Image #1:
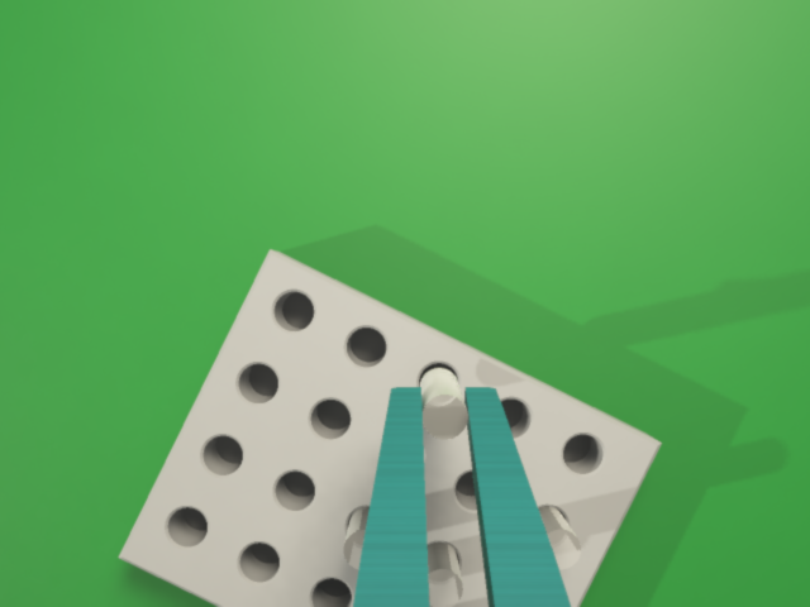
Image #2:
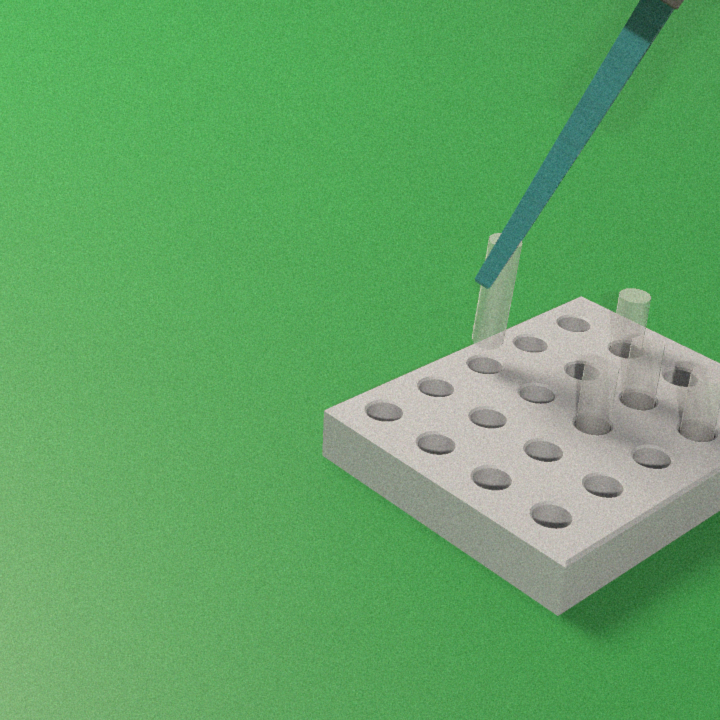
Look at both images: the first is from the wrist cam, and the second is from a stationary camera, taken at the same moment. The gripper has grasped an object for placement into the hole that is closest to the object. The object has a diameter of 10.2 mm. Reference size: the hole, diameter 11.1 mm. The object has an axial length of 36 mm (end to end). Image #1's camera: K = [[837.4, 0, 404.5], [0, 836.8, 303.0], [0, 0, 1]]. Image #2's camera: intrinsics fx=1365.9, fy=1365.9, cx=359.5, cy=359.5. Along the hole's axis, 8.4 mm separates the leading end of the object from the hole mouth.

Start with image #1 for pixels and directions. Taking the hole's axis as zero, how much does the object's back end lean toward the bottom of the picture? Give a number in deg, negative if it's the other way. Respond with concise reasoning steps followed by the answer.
Tip at (439, 386)
30 mm back along its center line: (443, 410)
If it were straight, that would be at (444, 402)
The difference has a component of 8.5 px toward the bottom of the picture
At about 4.34 px/mm, that's 8.5 / 4.34 = 2.0 mm
Its back end leans asin(2.0 / 30) = 4° that way, so its tip points toward the top of the picture
Answer: 4

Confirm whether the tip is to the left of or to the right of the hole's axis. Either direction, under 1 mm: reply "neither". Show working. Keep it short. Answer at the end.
Tip at (439, 386), hole at (438, 383)
Gap along the axis ≈ 8.4 mm
Pushed straight in, it lands at (437, 382)
Its miss has a component of 1.1 px left
Scale that way ≈ 3.63 px/mm
Offset = 1.1 / 3.63 = 0.3 mm
Answer: neither

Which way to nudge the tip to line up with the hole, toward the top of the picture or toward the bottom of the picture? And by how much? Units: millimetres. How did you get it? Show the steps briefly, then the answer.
Tip at (439, 386), hole at (438, 383)
Gap along the axis ≈ 8.4 mm
Pushed straight in, it lands at (437, 382)
Its miss has a component of 0.5 px toward the top of the picture
Scale that way ≈ 3.62 px/mm
Offset = 0.5 / 3.62 = 0.1 mm
Answer: 0.1 mm down

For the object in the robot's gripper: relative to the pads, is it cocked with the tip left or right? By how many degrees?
0°
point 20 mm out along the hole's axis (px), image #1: (442, 392)
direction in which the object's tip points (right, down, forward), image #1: [0.00, -0.09, 1.00]
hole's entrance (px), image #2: (485, 364)
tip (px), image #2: (487, 341)
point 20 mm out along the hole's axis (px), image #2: (491, 309)
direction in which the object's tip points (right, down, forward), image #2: [-0.11, 0.84, 0.53]
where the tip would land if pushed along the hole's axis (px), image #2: (484, 364)

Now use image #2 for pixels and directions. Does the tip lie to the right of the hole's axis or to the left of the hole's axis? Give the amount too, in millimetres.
0.2 mm left

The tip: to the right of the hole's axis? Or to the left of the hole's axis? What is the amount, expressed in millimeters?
0.2 mm left

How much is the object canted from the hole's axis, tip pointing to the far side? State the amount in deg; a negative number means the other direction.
1
